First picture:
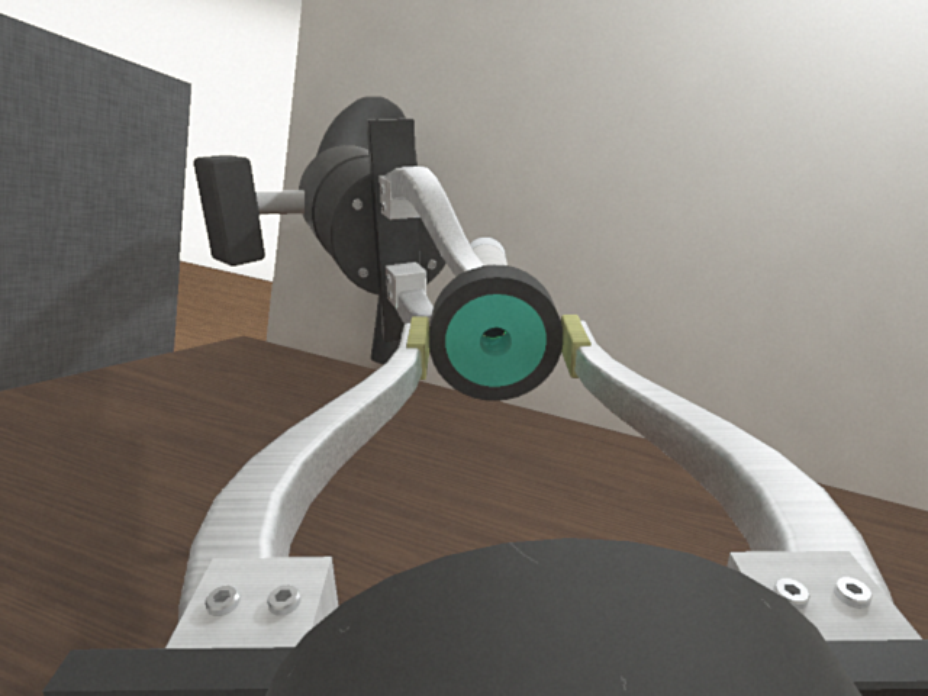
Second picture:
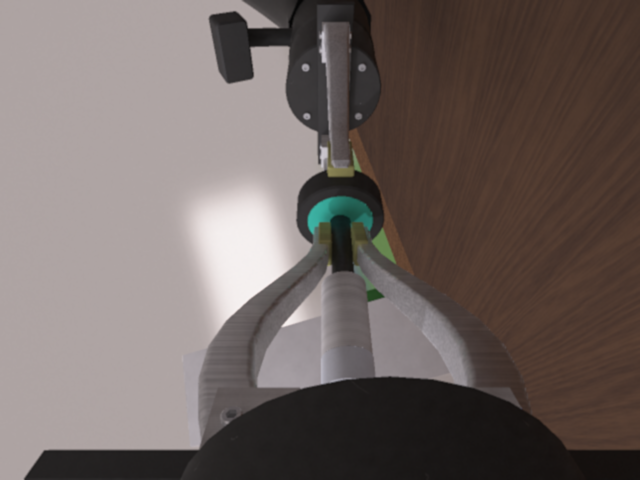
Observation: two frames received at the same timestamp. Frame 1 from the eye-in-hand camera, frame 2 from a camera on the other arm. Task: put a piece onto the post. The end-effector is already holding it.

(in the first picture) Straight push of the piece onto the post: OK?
Yes. It's lined up and straight, so push it straight on.
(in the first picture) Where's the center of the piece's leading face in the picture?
(493, 324)
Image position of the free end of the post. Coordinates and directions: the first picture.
(493, 324)
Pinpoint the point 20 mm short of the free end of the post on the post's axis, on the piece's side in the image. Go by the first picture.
(497, 351)
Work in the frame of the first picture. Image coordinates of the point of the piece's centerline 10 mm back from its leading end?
(495, 337)
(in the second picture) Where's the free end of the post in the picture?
(340, 222)
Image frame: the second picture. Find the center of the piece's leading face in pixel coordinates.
(340, 222)
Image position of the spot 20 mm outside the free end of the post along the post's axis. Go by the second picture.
(338, 194)
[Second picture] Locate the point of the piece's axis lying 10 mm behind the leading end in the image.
(339, 207)
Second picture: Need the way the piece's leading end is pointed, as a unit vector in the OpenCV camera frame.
[0.00, 0.71, -0.70]
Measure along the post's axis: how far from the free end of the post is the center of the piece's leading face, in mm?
0.2 mm
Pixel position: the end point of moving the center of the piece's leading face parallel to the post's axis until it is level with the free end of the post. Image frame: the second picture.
(340, 222)
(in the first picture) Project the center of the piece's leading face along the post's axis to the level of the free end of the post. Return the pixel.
(493, 324)
